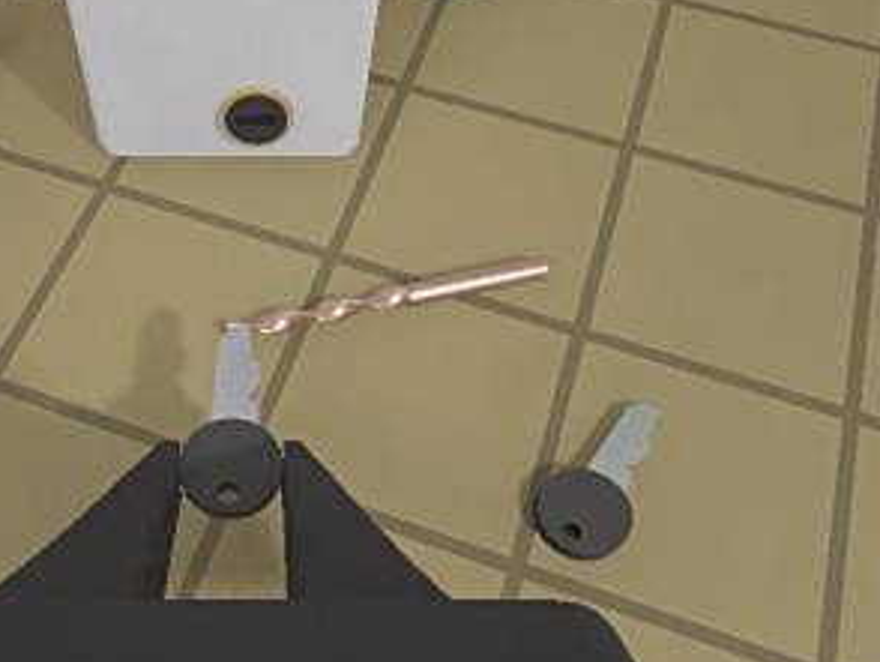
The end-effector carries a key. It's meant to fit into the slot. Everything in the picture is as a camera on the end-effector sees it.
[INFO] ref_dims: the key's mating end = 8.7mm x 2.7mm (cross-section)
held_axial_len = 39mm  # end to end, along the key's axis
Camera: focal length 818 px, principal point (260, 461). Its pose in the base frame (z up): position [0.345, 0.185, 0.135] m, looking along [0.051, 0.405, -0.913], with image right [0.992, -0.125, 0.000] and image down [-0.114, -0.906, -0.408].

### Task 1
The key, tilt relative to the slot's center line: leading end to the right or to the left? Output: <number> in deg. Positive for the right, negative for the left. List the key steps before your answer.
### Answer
Leading end at (244, 330)
30 mm back along its center line: (231, 469)
If it were straight, that would be at (242, 471)
The difference has a component of 11.6 px to the left
At about 5.52 px/mm, that's 11.6 / 5.52 = 2.1 mm
Its rear end leans asin(2.1 / 30) = 4° that way, so its leading end points to the right
=> 4
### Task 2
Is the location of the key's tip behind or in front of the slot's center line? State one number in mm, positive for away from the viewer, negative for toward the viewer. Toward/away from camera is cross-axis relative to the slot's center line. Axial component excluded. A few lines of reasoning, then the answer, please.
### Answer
Leading end at (244, 330), slot at (256, 120)
Gap along the axis ≈ 60.5 mm
Pushed straight in, it lands at (246, 104)
Its miss has a component of 15.8 px toward the viewer
Scale that way ≈ 3.48 px/mm
Offset = 15.8 / 3.48 = 4.5 mm
=> -4.5
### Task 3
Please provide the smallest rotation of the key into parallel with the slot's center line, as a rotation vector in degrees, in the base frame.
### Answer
[1, 0, 4]
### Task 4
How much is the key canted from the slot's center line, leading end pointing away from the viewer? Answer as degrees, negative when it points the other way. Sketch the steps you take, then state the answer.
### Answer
Leading end at (244, 330)
30 mm back along its center line: (231, 469)
If it were straight, that would be at (242, 471)
The difference has a component of 1.6 px toward the viewer
At about 2.2 px/mm, that's 1.6 / 2.2 = 0.7 mm
Its rear end leans asin(0.7 / 30) = 1° that way, so its leading end points away from the viewer
=> 1
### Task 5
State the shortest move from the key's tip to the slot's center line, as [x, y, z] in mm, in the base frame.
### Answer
[2.2, -0.3, -4.6]
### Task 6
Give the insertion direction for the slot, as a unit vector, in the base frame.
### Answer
[0.12, 0.99, 0.00]
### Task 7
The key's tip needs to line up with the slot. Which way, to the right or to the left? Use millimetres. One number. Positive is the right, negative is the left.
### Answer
2.3
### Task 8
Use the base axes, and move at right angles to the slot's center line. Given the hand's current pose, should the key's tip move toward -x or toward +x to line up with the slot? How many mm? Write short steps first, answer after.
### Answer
Move to the right ≈ 2.3 mm, along [0.99, -0.12, -0.02]
Move away from the viewer ≈ 4.5 mm, along [-0.01, 0.00, -1.00]
x: 2.3 × 0.99 + 4.5 × -0.01 = 2.2 mm
=> 2.2 mm +x
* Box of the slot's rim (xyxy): [236, 115, 276, 125]
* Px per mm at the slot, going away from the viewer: 3.4
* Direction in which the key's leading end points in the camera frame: [0.07, -0.90, 0.43]
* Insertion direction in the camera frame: [0.00, -0.91, 0.41]
